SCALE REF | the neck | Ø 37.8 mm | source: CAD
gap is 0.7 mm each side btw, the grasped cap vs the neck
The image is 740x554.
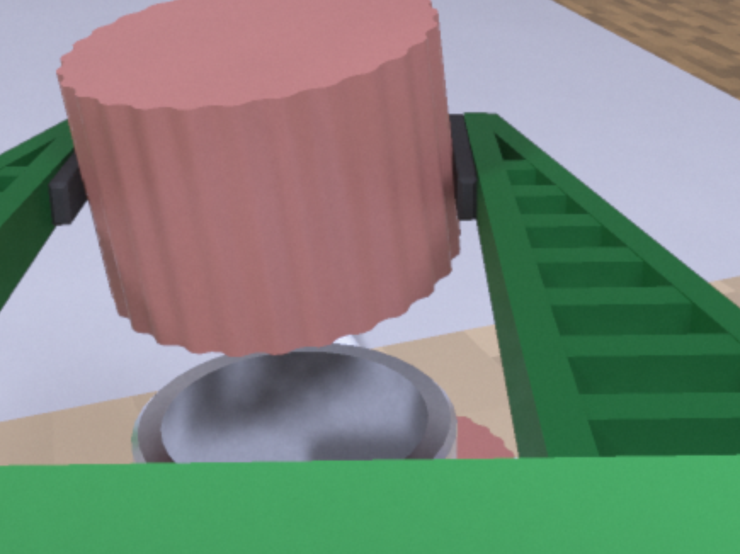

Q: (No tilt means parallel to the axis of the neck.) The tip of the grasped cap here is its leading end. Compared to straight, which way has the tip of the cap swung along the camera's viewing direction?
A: Away from the camera
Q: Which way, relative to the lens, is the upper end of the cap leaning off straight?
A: Toward the lens
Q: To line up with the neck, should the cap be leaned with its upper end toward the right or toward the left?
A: Its upper end should be leaned toward the right.
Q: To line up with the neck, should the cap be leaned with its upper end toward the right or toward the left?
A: Its upper end should be leaned toward the right.
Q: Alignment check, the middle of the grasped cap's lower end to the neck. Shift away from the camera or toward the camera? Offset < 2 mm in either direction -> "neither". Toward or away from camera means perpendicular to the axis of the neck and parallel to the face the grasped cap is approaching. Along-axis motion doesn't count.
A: toward
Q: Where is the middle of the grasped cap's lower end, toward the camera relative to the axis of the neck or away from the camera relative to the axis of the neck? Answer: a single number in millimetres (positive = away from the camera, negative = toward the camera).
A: 13.0
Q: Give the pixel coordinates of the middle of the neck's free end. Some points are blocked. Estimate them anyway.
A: (295, 415)
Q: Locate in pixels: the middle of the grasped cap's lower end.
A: (287, 253)
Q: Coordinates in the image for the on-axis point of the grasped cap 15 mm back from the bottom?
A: (268, 144)
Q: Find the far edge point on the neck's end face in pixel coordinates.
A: (293, 342)
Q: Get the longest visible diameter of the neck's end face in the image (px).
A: 313
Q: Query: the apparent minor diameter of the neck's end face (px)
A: 168
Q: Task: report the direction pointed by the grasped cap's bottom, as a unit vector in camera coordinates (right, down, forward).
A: [0.11, 0.91, 0.40]
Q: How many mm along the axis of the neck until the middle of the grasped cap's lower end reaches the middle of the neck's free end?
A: 15.0 mm
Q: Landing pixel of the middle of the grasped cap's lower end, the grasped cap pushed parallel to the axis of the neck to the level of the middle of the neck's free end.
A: (291, 361)
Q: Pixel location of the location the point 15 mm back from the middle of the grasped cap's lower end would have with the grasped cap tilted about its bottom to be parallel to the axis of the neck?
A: (283, 138)
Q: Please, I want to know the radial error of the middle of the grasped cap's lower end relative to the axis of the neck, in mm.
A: 13.0
